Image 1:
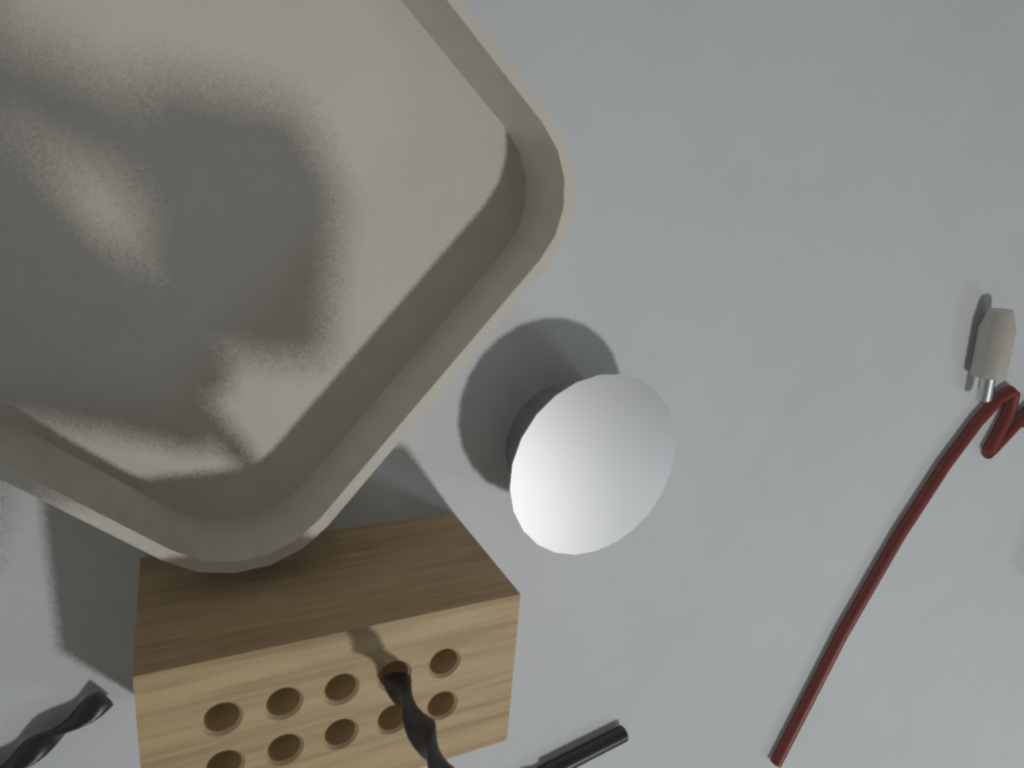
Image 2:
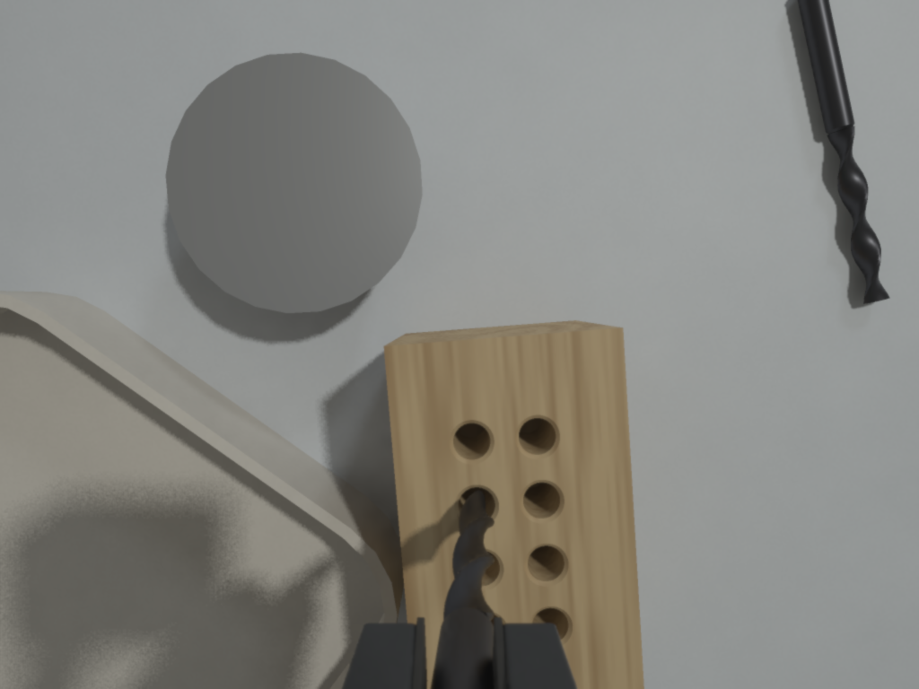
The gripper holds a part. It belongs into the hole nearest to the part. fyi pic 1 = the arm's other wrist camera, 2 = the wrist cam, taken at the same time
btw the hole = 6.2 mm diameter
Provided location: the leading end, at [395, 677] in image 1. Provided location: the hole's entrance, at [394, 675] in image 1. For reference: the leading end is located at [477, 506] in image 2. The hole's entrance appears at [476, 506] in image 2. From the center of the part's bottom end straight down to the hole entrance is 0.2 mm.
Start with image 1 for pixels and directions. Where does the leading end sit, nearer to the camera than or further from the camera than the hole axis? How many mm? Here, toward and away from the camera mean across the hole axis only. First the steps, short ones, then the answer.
Image 1: leading end at [395, 677], hole at [394, 675]
Image 2: leading end at [477, 506], hole at [476, 506]
Let g be the gap along the axis, d the offset away from image 1's camera, and s the offset to the right in image 1
s ≈ 0.0 mm
In image 1 it looks 0.3 mm out along the axis: 0.68 g + 0.73 d = 0.3
In image 2 it looks 0.2 mm across the axis (right is positive): 0.94 d - 0.34 s = 0.2
Solving: g = 0.2 mm, d = 0.2 mm
Answer: further, 0.2 mm

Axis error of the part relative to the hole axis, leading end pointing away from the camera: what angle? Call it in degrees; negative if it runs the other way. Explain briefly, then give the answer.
If it were straight, the part would be seen about 43° from end-on
It's seen about 40° from end-on
Its tail end leans 43 - 40 = 3° nearer to the camera, so its leading end points further from the camera
Answer: 3

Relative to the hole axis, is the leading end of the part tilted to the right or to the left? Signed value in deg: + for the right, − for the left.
-2

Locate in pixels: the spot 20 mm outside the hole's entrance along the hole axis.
[426, 748]

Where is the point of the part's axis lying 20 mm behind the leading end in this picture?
[428, 744]

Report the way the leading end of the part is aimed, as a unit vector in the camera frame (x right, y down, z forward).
[-0.45, -0.22, 0.86]

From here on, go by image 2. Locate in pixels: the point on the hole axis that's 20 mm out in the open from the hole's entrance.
[481, 557]

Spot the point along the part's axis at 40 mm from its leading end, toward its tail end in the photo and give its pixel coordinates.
[466, 638]

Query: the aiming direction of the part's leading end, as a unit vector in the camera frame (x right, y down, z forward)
[0.06, -0.07, 1.00]

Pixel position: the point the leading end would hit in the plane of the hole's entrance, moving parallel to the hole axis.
[477, 505]

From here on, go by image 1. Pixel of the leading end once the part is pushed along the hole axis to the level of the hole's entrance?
[394, 676]
